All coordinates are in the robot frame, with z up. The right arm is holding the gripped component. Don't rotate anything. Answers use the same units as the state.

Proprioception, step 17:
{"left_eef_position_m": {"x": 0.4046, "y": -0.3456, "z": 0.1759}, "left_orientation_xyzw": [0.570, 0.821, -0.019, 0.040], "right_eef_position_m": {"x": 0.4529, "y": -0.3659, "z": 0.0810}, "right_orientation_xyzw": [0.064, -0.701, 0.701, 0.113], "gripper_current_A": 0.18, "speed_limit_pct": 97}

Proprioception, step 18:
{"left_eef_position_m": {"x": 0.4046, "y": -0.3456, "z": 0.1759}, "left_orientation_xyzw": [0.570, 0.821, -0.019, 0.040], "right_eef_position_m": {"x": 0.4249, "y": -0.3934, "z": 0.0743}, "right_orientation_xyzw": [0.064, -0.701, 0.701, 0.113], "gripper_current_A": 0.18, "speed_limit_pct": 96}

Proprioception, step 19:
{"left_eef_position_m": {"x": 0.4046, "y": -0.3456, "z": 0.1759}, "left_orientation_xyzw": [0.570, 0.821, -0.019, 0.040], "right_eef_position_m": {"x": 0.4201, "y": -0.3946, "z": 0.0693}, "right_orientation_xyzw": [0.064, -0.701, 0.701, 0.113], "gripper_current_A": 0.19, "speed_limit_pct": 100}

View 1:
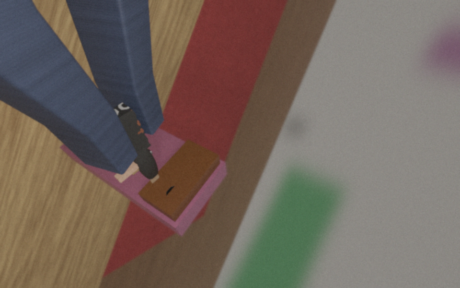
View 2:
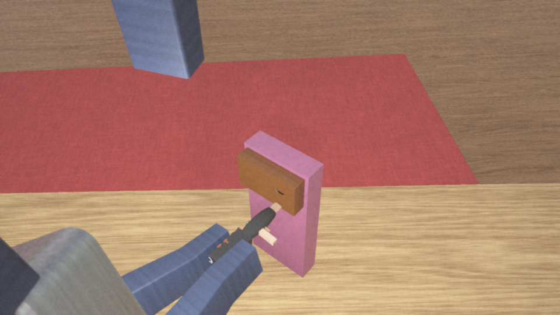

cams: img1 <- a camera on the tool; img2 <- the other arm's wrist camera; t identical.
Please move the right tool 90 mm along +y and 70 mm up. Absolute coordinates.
{"x": 0.4201, "y": -0.3046, "z": 0.1393}
